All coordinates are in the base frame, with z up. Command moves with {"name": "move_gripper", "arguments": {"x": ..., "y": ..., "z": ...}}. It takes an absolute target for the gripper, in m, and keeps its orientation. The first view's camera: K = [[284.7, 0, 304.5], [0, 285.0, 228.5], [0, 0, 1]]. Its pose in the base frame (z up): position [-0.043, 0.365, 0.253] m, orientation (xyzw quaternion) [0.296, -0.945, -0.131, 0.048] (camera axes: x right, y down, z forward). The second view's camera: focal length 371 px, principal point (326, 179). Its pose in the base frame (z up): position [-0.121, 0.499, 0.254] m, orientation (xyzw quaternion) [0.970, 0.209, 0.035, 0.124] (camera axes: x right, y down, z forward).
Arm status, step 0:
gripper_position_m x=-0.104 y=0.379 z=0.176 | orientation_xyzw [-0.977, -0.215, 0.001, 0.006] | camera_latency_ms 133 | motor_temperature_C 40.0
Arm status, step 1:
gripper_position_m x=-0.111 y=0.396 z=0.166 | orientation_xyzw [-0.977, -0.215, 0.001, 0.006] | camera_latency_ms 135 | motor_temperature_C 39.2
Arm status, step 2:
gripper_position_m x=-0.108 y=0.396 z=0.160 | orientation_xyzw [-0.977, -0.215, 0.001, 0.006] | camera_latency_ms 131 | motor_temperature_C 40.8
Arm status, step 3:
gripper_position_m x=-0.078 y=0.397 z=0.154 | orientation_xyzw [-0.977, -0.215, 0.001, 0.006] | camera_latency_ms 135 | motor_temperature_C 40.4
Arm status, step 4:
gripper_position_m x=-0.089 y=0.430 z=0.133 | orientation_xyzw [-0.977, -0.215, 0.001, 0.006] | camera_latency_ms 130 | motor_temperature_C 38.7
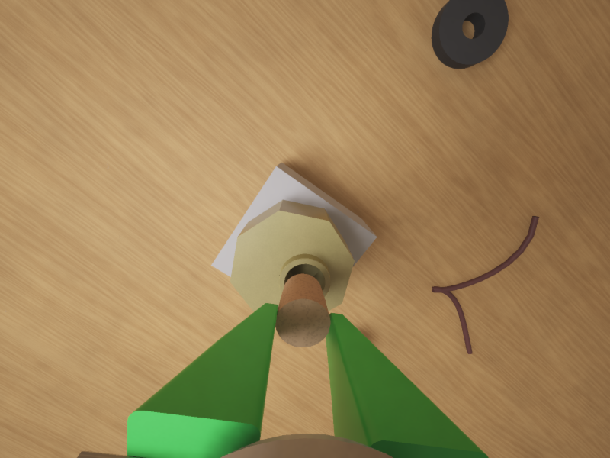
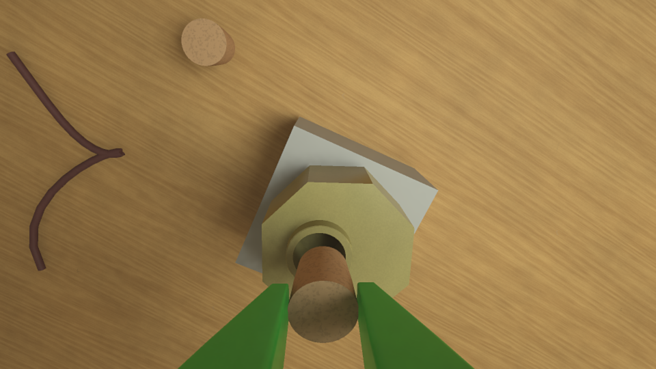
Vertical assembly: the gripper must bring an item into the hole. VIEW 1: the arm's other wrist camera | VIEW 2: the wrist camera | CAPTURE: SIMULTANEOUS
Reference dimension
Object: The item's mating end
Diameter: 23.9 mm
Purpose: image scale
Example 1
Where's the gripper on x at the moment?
-0.089 m

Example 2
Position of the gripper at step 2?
x=-0.108 y=0.396 z=0.160

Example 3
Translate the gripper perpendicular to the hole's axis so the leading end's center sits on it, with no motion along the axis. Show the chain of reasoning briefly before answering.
Now at x=-0.089 y=0.430 z=0.133
Move by x=-0.001 y=-0.001 z=0.000
x: -0.089 - 0.001 = -0.090
y: 0.430 - 0.001 = 0.429
z: 0.133 + 0.000 = 0.133
Final answer: {"name": "move_gripper", "arguments": {"x": -0.090, "y": 0.429, "z": 0.133}}

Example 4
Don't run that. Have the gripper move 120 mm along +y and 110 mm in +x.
{"name": "move_gripper", "arguments": {"x": 0.021, "y": 0.550, "z": 0.133}}
